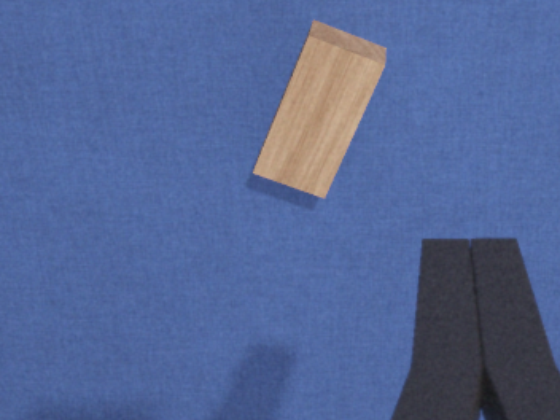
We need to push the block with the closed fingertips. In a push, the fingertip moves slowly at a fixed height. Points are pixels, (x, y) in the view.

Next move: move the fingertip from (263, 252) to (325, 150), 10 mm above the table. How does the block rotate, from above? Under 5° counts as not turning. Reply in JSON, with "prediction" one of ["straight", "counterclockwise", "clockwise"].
{"prediction": "counterclockwise"}
